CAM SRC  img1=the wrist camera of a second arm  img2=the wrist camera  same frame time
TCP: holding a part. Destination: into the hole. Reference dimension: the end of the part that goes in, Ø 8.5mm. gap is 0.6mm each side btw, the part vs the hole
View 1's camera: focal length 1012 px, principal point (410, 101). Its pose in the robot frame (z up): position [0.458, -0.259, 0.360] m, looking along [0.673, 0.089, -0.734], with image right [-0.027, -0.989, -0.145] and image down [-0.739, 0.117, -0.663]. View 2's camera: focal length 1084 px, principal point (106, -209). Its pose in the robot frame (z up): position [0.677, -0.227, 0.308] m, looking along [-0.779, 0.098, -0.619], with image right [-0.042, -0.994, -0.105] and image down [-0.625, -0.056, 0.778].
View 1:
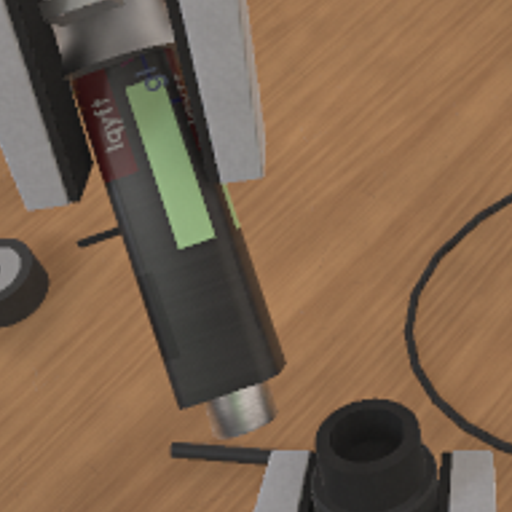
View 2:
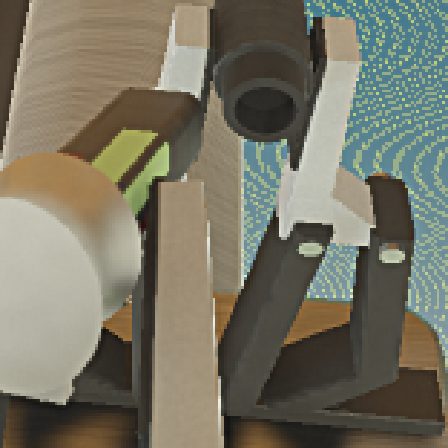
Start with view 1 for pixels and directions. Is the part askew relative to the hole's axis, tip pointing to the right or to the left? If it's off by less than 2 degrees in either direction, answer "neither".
Right

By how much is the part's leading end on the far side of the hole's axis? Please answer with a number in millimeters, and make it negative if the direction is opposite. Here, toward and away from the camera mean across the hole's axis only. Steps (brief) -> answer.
View 1: tip at (247, 426), hole at (367, 434)
View 2: tip at (168, 111), hole at (265, 110)
Let g be the gap along the axis, d the offset away from view 1's camera, and s the offset to the right in view 1
s ≈ -14.4 mm
In view 1 it looks 3.7 mm out along the axis: 0.75 g + 0.66 d + 0.05 s = 3.7
In view 2 it looks -0.3 mm out along the axis: 0.69 g - 0.72 d - 0.1 s = -0.3
Solving: g = 2.0 mm, d = 4.4 mm
Answer: 4.4

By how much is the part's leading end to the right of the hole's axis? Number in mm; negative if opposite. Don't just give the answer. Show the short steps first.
Tip at (247, 426), hole at (367, 434)
Gap along the axis ≈ 2.1 mm
Pushed straight in, it lands at (250, 439)
Its miss has a component of 115.9 px to the left
Scale that way ≈ 8.03 px/mm
Offset = 115.9 / 8.03 = 14.4 mm
Answer: -14.4

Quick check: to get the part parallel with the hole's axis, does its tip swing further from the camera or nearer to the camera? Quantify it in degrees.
Further, 28 degrees
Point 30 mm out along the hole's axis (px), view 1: (333, 228)
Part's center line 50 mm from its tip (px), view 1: (122, 53)
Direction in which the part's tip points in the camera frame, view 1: [0.33, 0.94, -0.05]
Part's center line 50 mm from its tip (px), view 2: (51, 247)
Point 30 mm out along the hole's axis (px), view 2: (276, 275)
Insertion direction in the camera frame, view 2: [0.08, -0.46, 0.89]
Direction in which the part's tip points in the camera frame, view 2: [0.32, -0.02, 0.95]
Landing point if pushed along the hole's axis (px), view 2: (168, 102)

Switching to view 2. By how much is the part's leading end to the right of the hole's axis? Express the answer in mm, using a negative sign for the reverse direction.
-15.0

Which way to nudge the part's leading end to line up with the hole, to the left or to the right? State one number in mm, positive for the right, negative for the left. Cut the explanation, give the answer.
15.0
